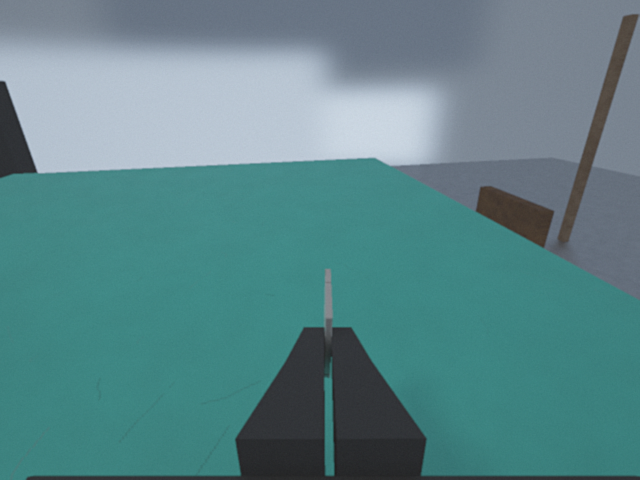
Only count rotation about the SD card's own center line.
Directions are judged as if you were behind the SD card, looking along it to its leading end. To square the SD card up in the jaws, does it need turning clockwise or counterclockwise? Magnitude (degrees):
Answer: 2° counterclockwise
